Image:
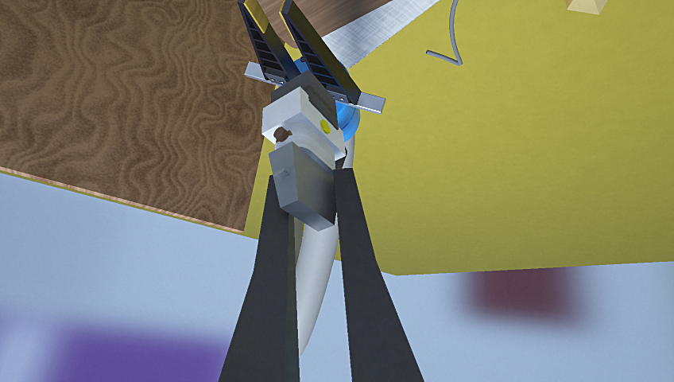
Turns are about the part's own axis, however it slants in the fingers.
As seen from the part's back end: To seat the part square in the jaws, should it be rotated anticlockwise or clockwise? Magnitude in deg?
30 deg clockwise
